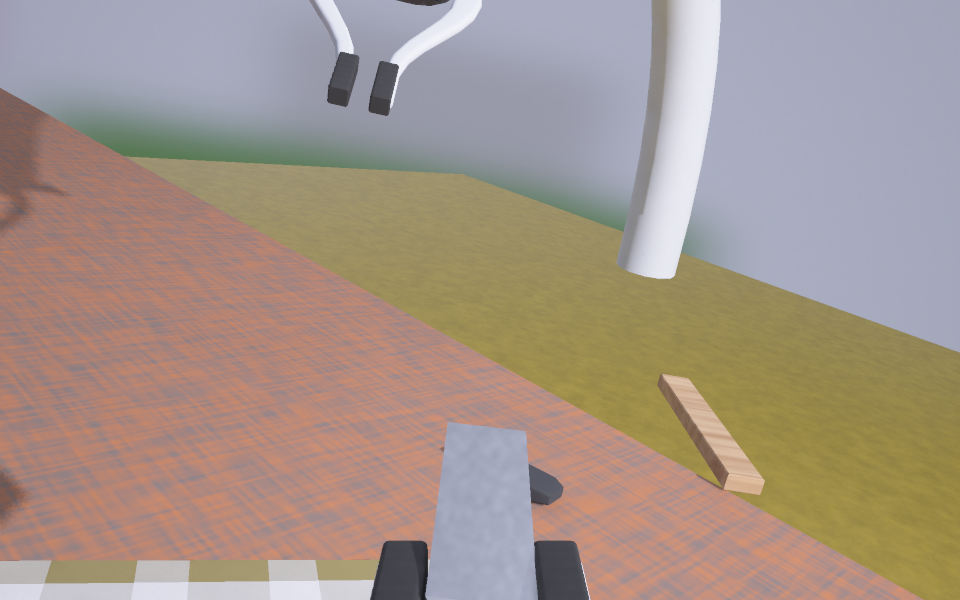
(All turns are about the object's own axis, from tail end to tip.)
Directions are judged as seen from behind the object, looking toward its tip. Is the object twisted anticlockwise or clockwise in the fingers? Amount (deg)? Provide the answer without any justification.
clockwise, 7°
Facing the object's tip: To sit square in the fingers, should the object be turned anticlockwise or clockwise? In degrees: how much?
clockwise, 7°
